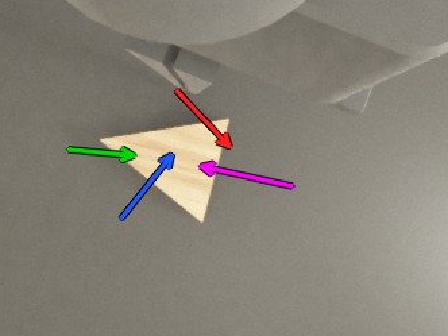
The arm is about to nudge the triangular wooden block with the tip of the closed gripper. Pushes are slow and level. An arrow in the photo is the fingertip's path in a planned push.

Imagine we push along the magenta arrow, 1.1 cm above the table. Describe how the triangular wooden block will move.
It slides along with almost no turn.
